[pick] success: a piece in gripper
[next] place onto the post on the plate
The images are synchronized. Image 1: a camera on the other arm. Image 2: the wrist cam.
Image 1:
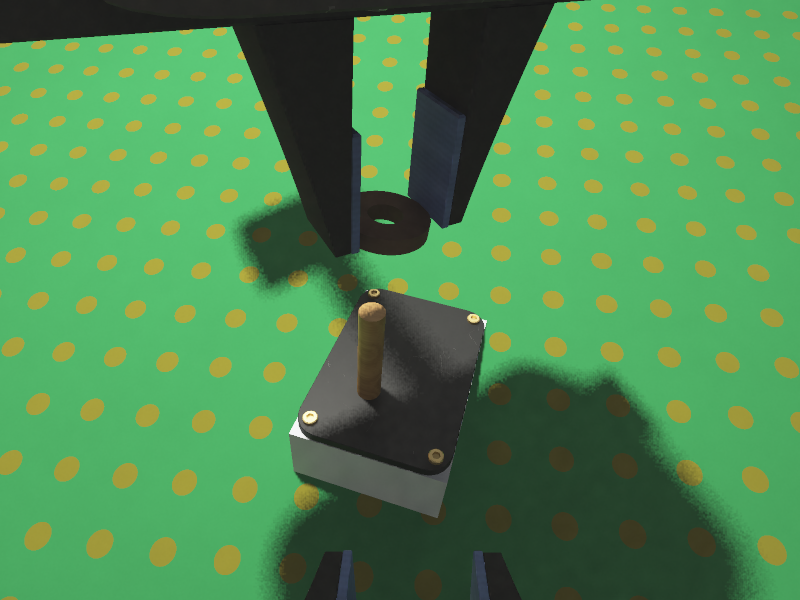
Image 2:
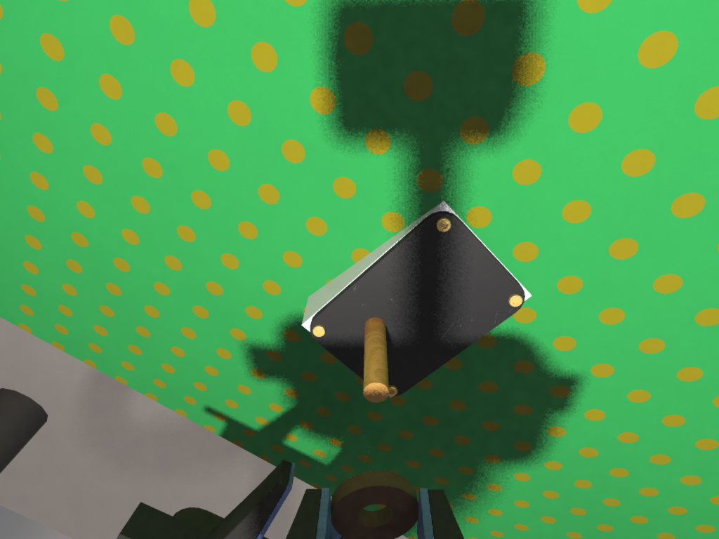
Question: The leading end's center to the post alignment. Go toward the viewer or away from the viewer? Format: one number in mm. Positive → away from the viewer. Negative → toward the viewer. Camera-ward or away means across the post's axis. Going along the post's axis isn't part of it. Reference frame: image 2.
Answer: -5.7
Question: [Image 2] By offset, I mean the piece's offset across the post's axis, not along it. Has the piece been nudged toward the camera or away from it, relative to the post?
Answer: Away from it
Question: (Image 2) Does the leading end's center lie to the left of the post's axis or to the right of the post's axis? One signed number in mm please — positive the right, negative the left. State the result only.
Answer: -1.0
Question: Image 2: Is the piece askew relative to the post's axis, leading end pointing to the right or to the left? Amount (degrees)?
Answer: 5 deg left
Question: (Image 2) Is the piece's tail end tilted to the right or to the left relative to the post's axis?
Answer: right
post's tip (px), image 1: (372, 311)
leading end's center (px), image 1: (383, 229)
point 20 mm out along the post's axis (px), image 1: (374, 262)
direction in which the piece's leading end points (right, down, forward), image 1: [-0.15, 0.75, 0.65]
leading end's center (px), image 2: (373, 499)
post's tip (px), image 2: (376, 392)
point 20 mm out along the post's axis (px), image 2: (376, 439)
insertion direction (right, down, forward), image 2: [0.02, -0.44, 0.90]
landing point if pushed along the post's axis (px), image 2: (373, 405)
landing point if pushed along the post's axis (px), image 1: (378, 324)
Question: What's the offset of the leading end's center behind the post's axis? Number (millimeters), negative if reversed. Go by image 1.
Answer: -5.5
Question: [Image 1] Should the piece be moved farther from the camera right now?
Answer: Yes
